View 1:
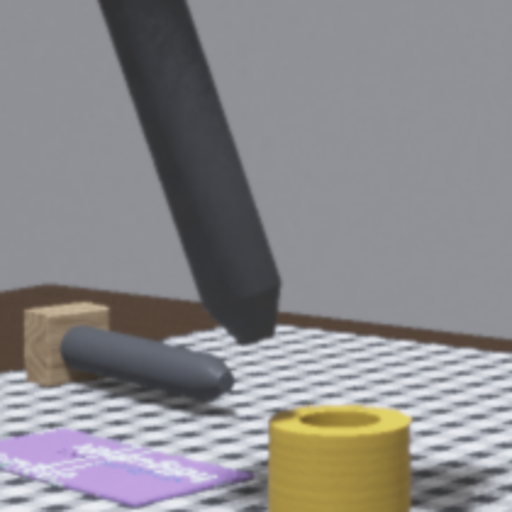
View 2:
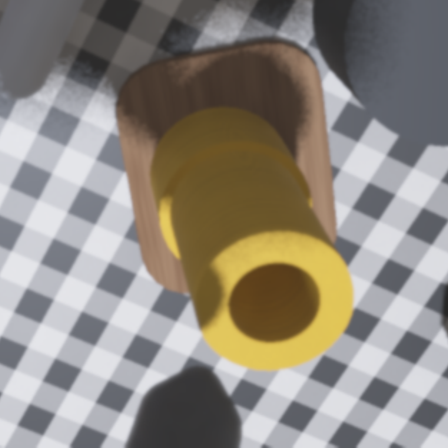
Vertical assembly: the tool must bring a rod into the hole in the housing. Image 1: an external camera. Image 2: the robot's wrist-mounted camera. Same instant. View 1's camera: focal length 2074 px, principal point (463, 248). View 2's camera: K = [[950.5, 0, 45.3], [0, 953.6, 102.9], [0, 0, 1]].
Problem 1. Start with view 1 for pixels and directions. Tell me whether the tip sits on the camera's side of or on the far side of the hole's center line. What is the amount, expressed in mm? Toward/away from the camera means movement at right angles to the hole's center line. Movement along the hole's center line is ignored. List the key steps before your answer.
View 1: tip at (258, 340), hole at (339, 419)
View 2: tip at (200, 384), hole at (274, 303)
Let g be the gap along the axis, d the offset away from view 1's camera, and s the offset to the right in view 1
s ≈ -15.4 mm
In view 1 it looks 14.8 mm out along the axis: 0.98 g + 0.21 d = 14.8
In view 2 it looks 7.5 mm out along the axis: 0.56 g - 0.81 d + 0.18 s = 7.5
Solving: g = 15.5 mm, d = -2.0 mm
=> 2.0 mm to the camera's side
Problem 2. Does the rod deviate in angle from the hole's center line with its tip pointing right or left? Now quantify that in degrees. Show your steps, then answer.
Tip at (258, 340)
50 mm back along its center line: (171, 87)
If it were straight, that would be at (257, 74)
The difference has a component of 85.6 px left
At about 5.43 px/mm, that's 85.6 / 5.43 = 15.8 mm
Its rear end leans asin(15.8 / 50) = 18° that way, so its tip points right
=> 18° right
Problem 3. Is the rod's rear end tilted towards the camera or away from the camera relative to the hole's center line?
away
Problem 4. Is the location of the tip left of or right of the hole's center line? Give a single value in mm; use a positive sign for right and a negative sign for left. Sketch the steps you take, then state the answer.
Tip at (258, 340), hole at (339, 419)
Gap along the axis ≈ 15.6 mm
Pushed straight in, it lands at (258, 422)
Its miss has a component of 81.3 px left
Scale that way ≈ 5.28 px/mm
Offset = 81.3 / 5.28 = 15.4 mm
=> -15.4
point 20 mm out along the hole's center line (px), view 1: (340, 315)
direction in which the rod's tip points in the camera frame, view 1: [0.31, 0.94, 0.11]
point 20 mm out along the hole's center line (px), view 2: (304, 374)
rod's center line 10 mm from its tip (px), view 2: (189, 424)
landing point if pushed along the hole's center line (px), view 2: (186, 328)
